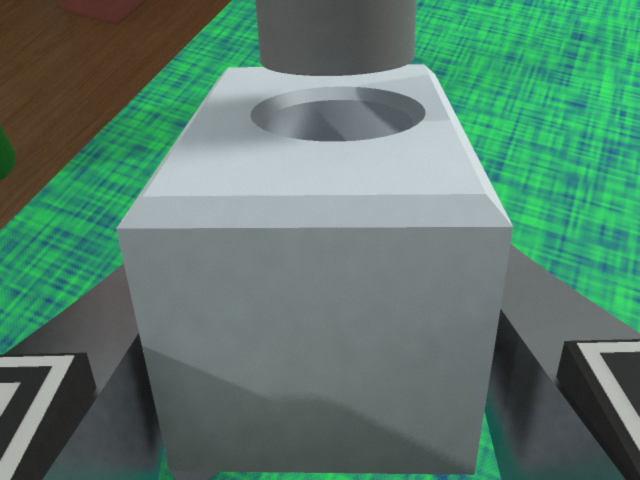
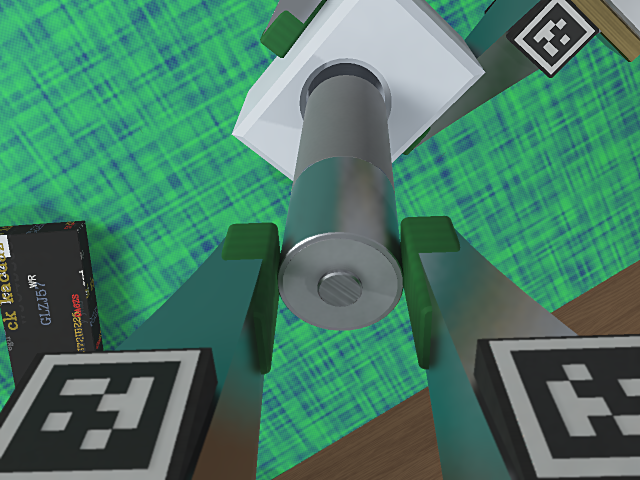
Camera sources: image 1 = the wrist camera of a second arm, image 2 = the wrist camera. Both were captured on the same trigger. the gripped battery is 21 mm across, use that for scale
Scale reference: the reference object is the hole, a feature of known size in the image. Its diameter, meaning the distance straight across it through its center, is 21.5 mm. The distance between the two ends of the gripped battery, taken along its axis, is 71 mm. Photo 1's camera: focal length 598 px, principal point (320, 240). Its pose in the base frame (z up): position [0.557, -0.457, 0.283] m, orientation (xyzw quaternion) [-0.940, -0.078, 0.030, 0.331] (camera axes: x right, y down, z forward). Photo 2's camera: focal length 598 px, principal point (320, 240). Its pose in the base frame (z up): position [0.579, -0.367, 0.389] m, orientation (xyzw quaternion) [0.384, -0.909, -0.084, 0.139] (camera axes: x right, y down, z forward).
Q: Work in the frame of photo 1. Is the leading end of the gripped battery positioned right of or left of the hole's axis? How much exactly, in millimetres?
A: 0.0 mm
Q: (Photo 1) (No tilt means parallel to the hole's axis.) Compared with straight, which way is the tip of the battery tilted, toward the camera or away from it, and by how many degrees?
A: Toward the camera, 3°
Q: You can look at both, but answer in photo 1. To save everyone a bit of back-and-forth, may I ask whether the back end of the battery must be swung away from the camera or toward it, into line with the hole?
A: Toward
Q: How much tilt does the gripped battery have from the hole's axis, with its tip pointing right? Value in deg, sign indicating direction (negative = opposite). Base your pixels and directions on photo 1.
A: 1
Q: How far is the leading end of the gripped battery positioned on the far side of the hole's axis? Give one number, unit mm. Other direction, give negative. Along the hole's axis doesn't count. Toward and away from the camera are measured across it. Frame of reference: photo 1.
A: 0.0
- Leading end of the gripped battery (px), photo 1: (337, 61)
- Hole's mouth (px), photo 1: (337, 110)
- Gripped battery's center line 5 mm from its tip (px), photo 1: (336, 22)
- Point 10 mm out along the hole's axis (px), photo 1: (336, 38)
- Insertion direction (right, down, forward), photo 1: [0.02, 0.87, 0.50]
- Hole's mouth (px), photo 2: (345, 104)
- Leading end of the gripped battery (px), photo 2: (345, 113)
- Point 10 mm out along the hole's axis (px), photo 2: (345, 118)
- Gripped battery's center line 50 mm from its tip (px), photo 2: (342, 219)
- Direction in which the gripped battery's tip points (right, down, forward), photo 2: [0.05, -0.58, 0.82]
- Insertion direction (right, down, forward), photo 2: [0.03, -0.54, 0.84]
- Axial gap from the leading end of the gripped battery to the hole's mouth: 6.9 mm
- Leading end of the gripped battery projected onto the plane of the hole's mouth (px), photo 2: (345, 104)
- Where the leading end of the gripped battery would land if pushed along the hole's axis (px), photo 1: (337, 110)
